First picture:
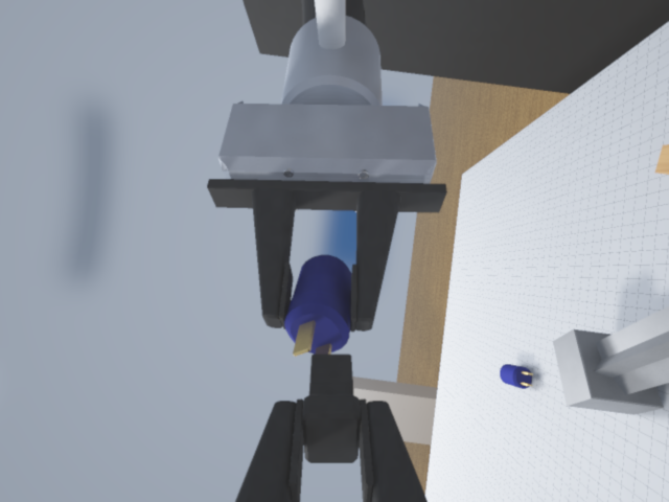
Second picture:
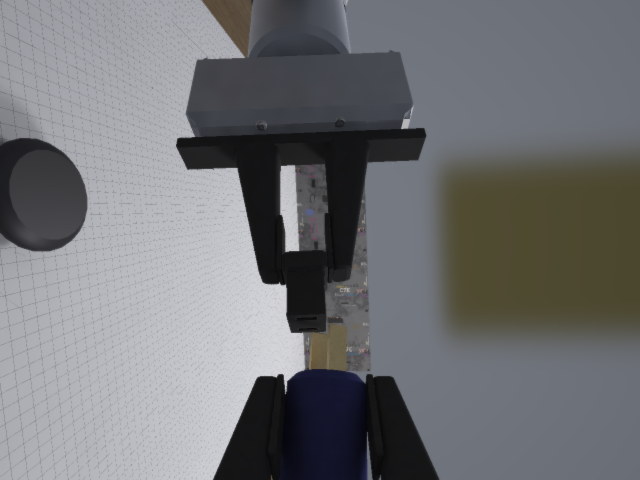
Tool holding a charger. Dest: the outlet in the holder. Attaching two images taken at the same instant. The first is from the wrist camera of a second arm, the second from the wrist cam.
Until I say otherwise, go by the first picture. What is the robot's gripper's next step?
Tilt the charger's back end 6 deg left, pivoting on its tip. Turn it 29 deg counterclockwise, as seen from its back end. Move the charger 7.4 mm right and 1.9 mm away from the camera. Then guide it straight in.
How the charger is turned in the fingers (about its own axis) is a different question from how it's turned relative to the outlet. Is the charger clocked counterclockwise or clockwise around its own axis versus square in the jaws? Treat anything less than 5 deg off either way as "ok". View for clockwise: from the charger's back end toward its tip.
Clockwise
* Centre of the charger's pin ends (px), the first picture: (310, 365)
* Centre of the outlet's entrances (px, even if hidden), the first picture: (331, 375)
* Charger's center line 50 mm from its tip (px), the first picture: (326, 281)
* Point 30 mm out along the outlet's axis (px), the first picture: (331, 317)
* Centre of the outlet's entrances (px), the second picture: (307, 324)
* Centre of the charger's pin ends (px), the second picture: (328, 329)
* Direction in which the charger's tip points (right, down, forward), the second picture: [0.06, -0.87, 0.49]
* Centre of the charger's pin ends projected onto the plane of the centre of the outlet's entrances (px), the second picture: (328, 321)
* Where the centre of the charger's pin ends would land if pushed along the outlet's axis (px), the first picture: (310, 371)
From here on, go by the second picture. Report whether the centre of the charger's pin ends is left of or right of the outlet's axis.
Right
